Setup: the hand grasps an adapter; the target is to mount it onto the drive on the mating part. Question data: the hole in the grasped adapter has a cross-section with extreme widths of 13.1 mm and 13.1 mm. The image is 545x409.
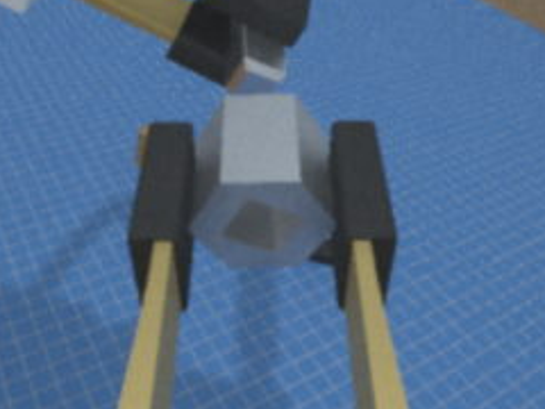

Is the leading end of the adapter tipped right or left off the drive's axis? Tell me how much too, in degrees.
0°
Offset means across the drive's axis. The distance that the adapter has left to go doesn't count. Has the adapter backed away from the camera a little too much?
No
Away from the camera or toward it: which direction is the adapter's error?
Toward the camera.
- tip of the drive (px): (255, 87)
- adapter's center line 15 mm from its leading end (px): (261, 185)
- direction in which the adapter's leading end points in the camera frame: [-0.01, -0.59, 0.81]
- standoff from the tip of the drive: 21.3 mm
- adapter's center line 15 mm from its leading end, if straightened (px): (261, 185)
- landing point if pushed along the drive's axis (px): (260, 80)
